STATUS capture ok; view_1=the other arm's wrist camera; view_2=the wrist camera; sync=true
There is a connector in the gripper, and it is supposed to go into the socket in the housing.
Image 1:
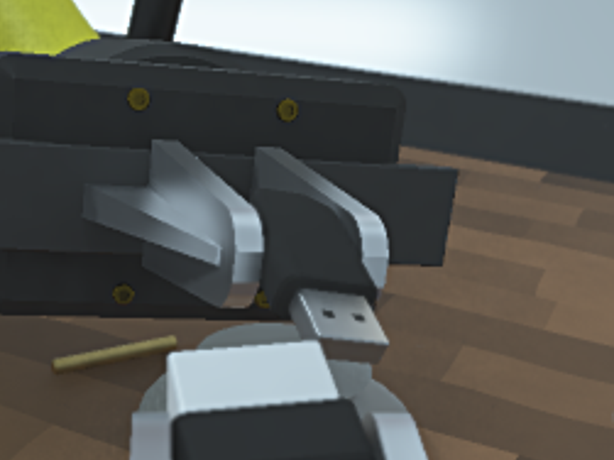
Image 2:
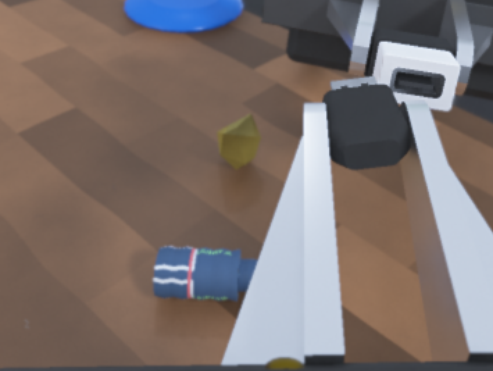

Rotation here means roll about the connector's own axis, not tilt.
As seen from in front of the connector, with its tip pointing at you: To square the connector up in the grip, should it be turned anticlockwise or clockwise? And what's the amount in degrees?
6° anticlockwise
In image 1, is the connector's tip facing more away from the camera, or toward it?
toward
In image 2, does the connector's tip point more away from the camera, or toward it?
away
